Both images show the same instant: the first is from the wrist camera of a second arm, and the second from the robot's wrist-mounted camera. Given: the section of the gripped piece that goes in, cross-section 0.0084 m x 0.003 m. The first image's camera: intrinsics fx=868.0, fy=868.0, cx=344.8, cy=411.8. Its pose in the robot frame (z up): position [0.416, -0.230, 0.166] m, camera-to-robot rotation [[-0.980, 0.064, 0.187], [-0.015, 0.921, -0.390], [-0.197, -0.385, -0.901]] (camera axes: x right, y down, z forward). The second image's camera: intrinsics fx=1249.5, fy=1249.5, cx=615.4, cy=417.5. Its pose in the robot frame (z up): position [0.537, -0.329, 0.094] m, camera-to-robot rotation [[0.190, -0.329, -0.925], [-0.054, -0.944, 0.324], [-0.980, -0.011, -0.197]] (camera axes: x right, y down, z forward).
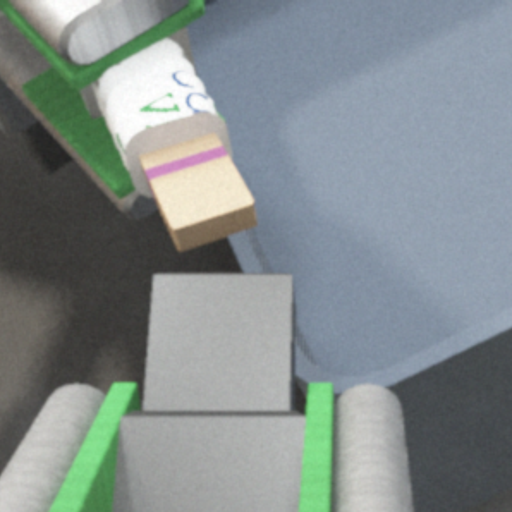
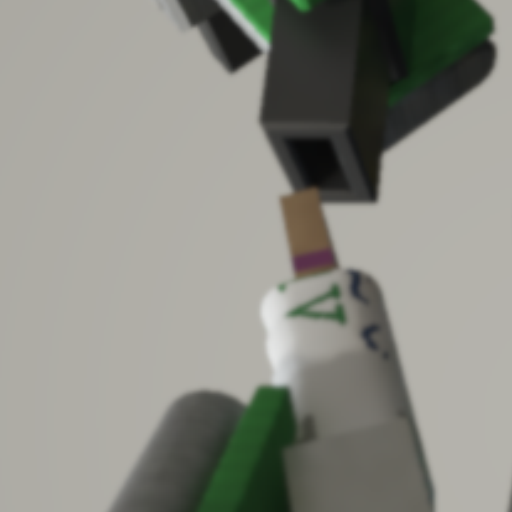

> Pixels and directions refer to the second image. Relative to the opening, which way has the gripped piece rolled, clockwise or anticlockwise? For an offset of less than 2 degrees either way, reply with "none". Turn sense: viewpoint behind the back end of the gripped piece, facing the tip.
none
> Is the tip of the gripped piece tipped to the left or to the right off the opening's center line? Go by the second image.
left
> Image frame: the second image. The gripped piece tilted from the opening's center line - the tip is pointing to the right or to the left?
left
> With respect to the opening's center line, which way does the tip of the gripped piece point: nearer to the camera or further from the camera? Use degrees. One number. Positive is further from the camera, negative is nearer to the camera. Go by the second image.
28
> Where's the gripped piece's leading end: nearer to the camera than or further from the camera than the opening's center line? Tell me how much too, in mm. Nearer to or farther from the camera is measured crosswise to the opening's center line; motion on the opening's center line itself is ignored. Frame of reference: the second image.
1.4 mm nearer
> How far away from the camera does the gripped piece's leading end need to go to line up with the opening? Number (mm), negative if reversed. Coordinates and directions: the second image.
1.4
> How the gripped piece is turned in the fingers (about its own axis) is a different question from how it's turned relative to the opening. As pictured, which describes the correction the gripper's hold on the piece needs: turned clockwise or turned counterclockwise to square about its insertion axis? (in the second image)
It needs to be turned clockwise.
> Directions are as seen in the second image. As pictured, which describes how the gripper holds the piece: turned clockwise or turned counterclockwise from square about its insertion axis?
It's held turned counterclockwise from square.
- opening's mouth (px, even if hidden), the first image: (228, 289)
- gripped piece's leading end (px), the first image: (216, 227)
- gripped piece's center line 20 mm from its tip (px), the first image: (161, 120)
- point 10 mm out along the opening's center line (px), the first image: (232, 198)
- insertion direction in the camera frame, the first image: [0.00, 0.95, -0.32]
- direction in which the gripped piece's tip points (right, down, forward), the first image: [0.39, 0.72, -0.57]
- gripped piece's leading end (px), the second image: (310, 231)
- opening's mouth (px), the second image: (321, 168)
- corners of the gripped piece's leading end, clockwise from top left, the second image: (279, 195), (315, 187), (338, 265), (304, 273)
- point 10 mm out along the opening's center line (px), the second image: (309, 275)
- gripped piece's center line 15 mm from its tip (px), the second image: (335, 351)
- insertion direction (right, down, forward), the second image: [0.02, -0.94, 0.34]
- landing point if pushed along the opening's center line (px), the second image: (318, 159)
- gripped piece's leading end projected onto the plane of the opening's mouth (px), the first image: (213, 289)
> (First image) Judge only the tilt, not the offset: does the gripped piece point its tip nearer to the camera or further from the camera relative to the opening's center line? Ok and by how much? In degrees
23 degrees nearer
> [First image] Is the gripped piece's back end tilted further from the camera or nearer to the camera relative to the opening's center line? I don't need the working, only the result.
further
